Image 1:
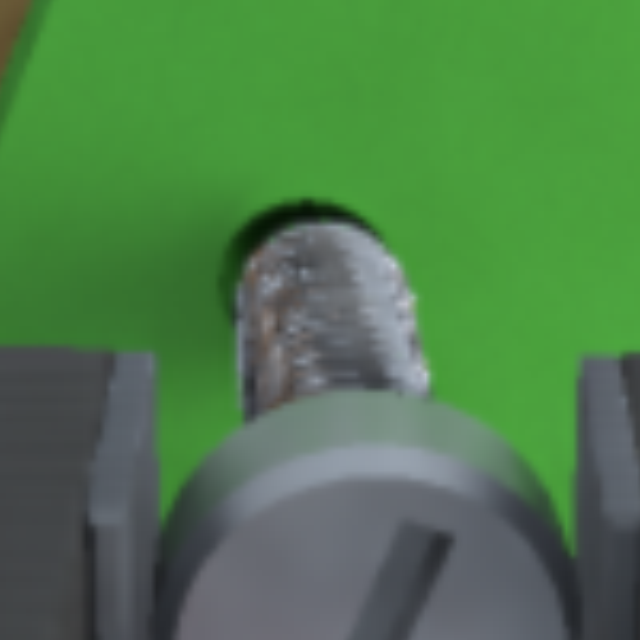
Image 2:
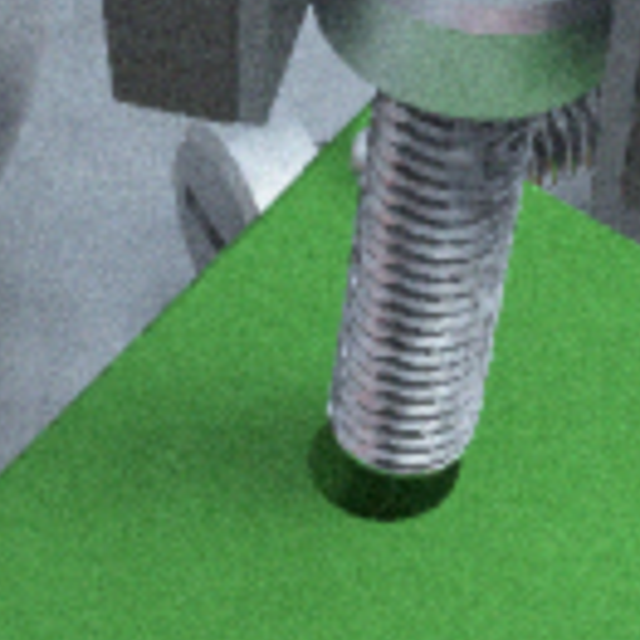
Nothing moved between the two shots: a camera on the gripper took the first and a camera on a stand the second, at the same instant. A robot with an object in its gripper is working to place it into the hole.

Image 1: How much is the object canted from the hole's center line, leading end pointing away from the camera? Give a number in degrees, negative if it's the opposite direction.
1
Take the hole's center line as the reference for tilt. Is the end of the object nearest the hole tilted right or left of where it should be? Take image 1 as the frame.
left
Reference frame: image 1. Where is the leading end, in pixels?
[322, 301]
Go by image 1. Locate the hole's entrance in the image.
[307, 283]
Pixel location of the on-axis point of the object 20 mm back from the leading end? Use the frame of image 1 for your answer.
[341, 439]
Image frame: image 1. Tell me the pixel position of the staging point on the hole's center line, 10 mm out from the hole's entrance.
[303, 347]
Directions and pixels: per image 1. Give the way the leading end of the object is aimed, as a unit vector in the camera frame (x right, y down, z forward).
[-0.08, -0.36, 0.93]
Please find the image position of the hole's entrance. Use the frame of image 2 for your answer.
[384, 461]
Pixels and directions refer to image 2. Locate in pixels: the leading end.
[401, 420]
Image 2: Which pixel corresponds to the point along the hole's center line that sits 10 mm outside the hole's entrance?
[391, 358]
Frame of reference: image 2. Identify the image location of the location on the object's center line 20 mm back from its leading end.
[438, 204]
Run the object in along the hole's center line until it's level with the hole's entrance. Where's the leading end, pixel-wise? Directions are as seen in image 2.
[398, 459]
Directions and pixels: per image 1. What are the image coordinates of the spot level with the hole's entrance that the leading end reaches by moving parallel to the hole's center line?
[323, 277]
